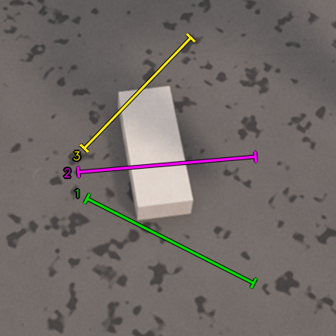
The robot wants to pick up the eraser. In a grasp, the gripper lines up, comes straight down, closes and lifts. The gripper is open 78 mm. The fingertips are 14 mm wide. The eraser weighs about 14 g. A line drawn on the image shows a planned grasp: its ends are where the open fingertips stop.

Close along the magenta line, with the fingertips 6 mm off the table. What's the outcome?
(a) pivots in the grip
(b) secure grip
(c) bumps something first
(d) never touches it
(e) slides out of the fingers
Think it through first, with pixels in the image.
Open fingertips: (78, 172) and (255, 156)
Way in: clear.
The fingers overlap it by 7 mm from their tips.
Width at the pads: 23 mm
Once gripped, the pads press on it head-on.
Weight: about 14 g
Center of mass: (153, 151), 7 mm horizontally from the middle of where it's gripped
The pads can hold that.
Answer: b
